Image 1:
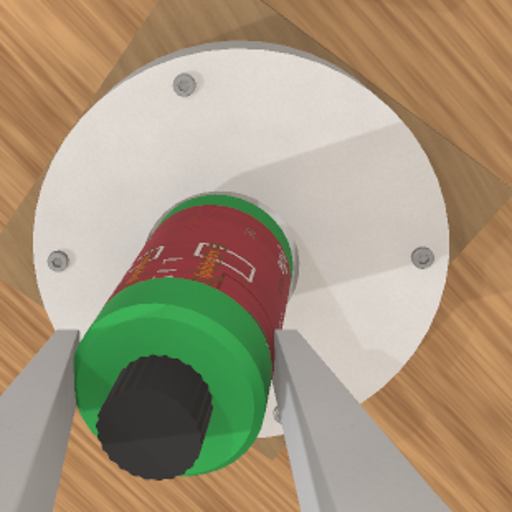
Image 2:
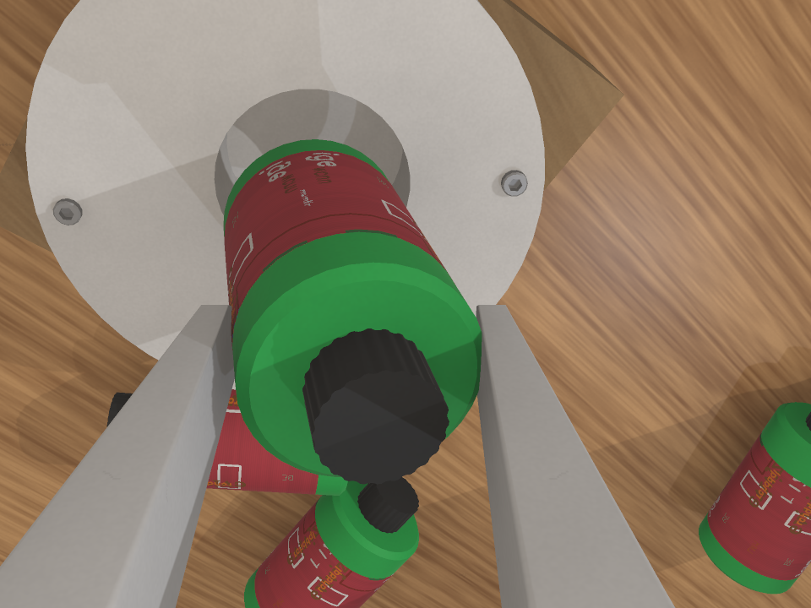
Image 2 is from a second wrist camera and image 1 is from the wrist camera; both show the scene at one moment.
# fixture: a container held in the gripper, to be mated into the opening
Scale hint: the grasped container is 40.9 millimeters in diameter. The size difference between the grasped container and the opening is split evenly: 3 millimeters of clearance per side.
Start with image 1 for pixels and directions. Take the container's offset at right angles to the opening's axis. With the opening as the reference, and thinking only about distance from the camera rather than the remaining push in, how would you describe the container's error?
Closer to the camera than the target
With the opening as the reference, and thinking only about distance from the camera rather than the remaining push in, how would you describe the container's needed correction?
Further from the camera
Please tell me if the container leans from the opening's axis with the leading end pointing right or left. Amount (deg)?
9 deg right
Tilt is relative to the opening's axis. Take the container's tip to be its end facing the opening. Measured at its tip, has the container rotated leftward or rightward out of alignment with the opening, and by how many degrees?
Rightward, 9°
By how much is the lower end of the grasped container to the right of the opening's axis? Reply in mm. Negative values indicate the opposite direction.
0.3
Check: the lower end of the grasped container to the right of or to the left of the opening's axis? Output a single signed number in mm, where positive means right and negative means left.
0.3
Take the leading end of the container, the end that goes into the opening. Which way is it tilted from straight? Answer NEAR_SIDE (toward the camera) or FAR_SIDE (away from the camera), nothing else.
NEAR_SIDE
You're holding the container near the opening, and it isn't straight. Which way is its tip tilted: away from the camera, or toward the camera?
toward
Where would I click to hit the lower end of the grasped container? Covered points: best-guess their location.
(221, 259)
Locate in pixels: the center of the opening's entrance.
(220, 266)
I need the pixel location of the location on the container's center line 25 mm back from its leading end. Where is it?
(204, 299)
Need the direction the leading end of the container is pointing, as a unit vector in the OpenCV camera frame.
[0.22, -0.33, 0.92]
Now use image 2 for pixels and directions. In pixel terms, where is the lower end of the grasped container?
(312, 222)
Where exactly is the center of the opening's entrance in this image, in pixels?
(313, 185)
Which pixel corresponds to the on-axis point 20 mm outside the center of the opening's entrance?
(311, 221)
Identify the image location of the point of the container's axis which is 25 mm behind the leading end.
(327, 266)
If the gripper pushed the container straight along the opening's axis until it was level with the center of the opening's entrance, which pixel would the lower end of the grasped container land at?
(312, 206)
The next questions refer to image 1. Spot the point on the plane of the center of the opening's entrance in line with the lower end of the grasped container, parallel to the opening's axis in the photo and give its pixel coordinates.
(222, 249)
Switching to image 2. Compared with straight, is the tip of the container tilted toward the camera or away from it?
The tip is tilted 4° away from the camera.
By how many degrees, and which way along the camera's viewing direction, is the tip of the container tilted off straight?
4° away from the camera
